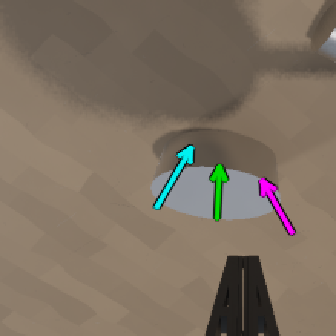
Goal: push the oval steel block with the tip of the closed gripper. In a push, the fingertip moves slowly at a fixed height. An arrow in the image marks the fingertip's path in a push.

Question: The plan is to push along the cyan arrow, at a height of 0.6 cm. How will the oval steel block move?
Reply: It slides, and turns clockwise by about 35° (seen from above).
